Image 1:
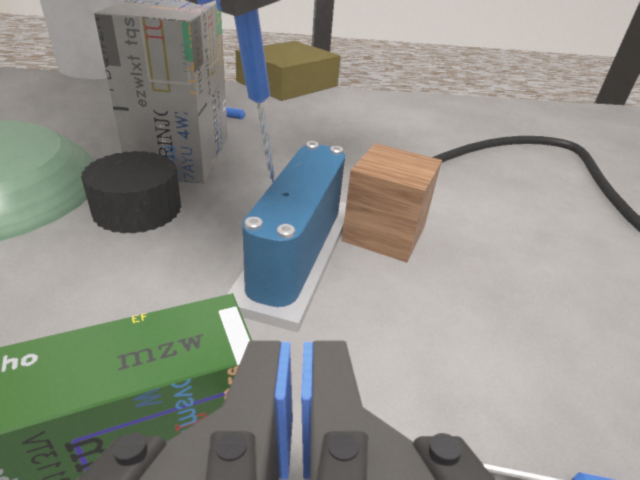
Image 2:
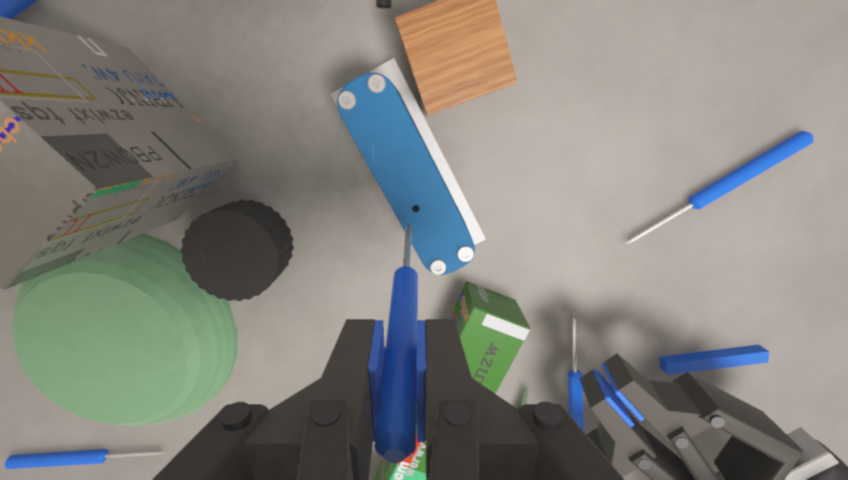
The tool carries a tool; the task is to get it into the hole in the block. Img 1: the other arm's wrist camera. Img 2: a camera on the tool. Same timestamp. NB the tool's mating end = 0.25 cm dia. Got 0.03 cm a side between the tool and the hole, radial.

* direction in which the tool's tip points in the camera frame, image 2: [0.00, -0.44, 0.90]
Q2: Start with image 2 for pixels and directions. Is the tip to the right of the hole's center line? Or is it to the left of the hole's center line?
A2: left
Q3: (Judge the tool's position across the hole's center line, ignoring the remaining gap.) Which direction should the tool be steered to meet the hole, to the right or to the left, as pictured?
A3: It should be steered to the right.
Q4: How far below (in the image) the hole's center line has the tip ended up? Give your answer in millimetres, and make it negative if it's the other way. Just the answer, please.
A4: +5.0
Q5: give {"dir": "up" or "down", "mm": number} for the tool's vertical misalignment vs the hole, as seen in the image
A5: {"dir": "down", "mm": 5.0}
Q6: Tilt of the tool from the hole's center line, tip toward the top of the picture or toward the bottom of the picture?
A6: up
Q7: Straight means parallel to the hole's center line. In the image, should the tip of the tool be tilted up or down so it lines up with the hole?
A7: down
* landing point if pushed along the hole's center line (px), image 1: (272, 195)
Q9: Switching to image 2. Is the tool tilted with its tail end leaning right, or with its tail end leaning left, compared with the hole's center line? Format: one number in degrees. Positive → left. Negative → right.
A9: 0
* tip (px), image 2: (408, 224)
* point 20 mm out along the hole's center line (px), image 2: (414, 220)
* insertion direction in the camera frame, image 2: [0.00, -0.26, 0.96]
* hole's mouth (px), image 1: (285, 194)
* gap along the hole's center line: 6.5 mm
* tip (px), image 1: (272, 182)
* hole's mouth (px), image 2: (415, 208)
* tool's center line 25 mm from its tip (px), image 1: (264, 128)
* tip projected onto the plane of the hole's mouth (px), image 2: (409, 220)
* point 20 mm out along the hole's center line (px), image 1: (287, 151)
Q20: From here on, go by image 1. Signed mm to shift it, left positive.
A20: -5.5 mm
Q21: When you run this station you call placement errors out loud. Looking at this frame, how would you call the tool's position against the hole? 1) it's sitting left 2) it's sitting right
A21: 1
